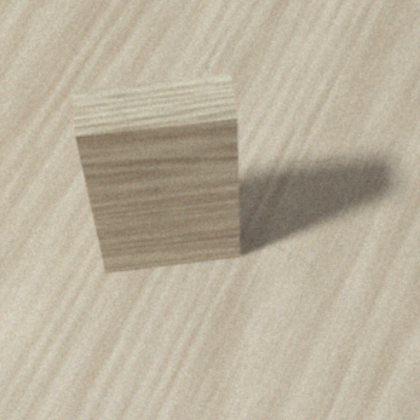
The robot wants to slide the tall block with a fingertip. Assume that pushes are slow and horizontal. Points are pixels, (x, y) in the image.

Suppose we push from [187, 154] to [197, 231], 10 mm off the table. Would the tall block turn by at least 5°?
Yes.
